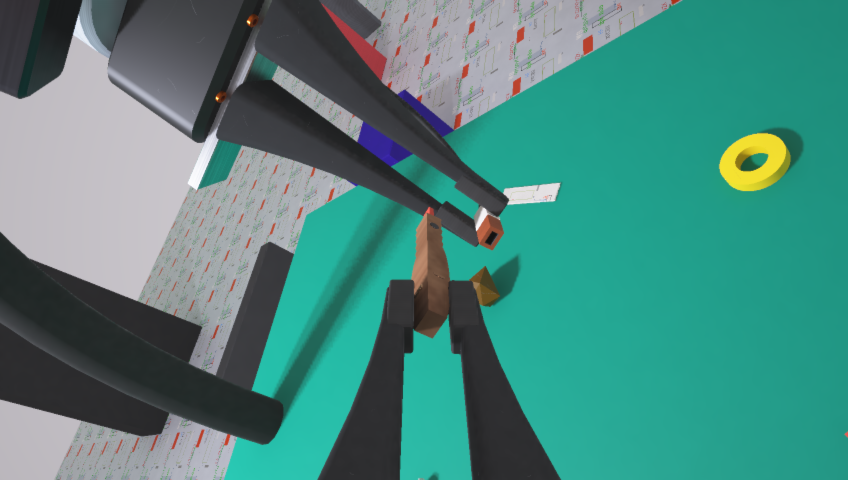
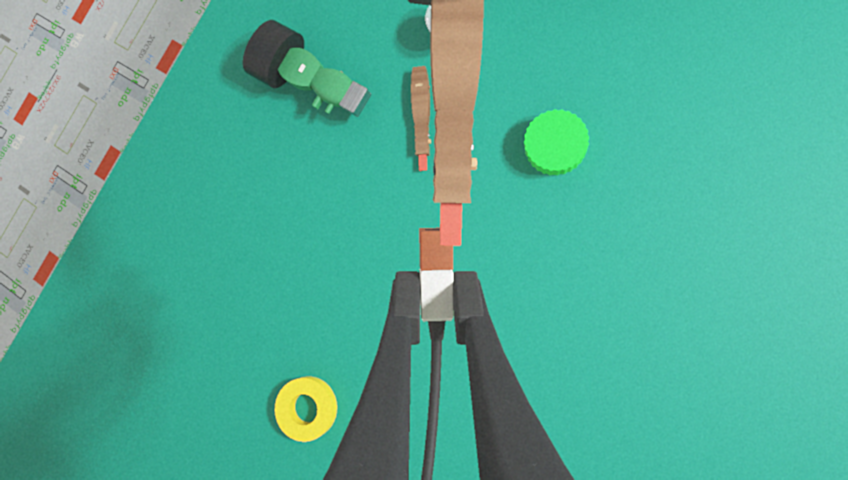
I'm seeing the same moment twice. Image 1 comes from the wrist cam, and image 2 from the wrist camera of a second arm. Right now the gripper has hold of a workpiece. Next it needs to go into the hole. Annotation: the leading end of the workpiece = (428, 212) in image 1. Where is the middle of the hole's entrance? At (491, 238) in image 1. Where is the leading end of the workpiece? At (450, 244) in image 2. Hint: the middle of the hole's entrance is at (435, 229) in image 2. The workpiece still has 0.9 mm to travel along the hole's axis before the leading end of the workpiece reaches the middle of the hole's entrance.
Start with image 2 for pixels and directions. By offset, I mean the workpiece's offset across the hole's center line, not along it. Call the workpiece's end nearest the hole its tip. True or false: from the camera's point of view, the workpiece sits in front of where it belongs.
True
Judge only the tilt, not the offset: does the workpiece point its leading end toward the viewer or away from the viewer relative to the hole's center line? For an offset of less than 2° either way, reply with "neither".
neither
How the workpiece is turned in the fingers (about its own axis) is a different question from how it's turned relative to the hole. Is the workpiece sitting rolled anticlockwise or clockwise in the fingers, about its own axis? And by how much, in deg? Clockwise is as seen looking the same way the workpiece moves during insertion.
clockwise, 28°
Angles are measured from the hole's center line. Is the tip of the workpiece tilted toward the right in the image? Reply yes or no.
no
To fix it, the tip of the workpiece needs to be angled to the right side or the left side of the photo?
It needs to be angled to the right side.
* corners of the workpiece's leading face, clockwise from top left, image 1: (429, 206), (433, 208), (427, 218), (423, 216)
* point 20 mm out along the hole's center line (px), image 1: (498, 264)
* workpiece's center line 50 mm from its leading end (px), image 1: (429, 290)
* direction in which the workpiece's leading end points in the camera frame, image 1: [0.01, -0.47, 0.88]
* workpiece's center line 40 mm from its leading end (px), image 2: (455, 58)
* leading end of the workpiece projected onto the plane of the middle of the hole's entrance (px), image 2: (450, 248)
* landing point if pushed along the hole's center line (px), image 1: (428, 211)
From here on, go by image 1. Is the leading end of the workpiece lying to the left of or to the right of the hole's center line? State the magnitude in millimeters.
left, 21.8 mm
